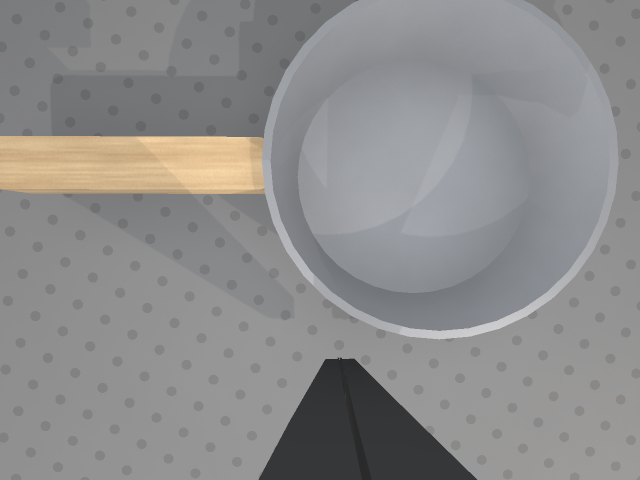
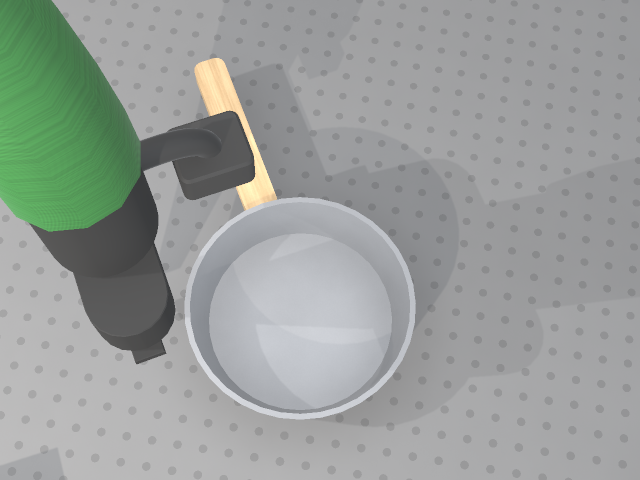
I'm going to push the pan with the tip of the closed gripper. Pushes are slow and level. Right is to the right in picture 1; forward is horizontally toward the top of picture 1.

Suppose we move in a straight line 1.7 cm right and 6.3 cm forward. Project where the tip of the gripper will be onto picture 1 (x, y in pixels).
(376, 234)

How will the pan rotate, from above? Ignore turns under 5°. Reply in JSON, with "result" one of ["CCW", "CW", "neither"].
{"result": "neither"}
